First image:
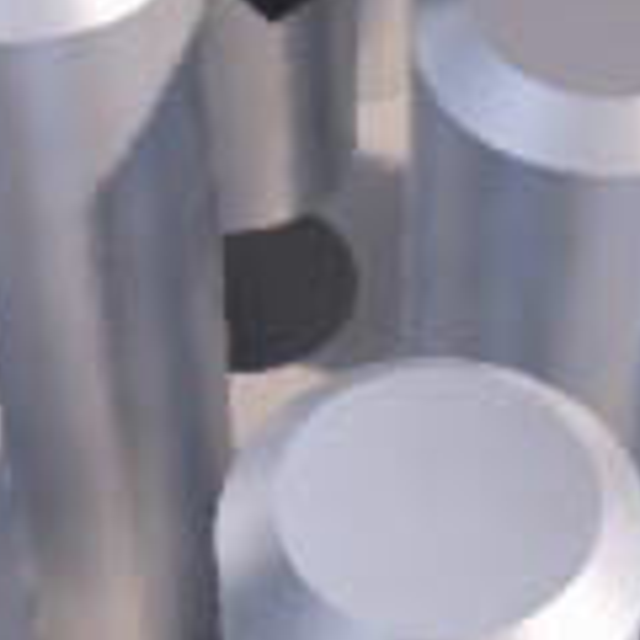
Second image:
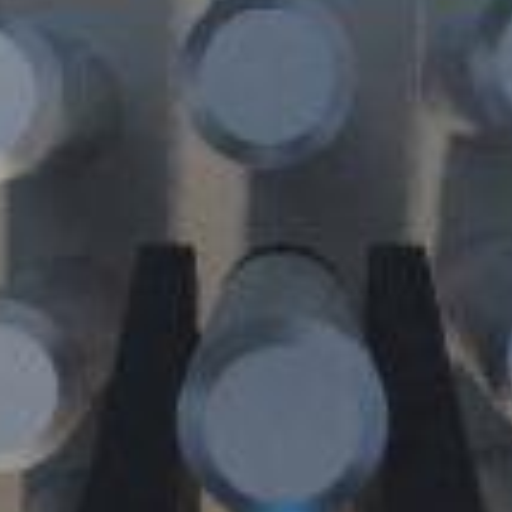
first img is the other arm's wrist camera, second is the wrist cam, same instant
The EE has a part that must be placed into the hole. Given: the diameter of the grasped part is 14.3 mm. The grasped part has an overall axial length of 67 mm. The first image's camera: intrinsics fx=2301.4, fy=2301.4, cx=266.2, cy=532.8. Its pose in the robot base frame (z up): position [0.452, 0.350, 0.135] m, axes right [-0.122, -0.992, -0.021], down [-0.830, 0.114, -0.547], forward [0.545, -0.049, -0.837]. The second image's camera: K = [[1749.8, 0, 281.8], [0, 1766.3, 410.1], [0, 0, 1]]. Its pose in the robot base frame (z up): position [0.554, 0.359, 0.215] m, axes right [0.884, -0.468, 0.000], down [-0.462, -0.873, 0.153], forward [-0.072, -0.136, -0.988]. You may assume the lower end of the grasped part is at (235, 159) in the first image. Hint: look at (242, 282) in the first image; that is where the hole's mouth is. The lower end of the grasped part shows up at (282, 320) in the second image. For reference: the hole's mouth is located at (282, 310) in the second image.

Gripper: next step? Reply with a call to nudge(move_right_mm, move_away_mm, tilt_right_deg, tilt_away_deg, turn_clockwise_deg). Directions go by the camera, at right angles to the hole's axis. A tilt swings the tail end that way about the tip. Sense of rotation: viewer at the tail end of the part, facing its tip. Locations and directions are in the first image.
nudge(0.1, 0.0, 0, 0, 0)
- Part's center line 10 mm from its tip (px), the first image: (230, 37)
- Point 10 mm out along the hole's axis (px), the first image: (237, 175)
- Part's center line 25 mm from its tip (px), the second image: (282, 349)
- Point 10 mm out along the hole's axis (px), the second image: (282, 319)
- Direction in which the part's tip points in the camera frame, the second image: [0.00, -0.15, 0.99]
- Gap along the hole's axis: 11.4 mm
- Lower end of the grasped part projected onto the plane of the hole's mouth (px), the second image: (282, 309)
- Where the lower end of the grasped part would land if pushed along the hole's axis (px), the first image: (241, 282)
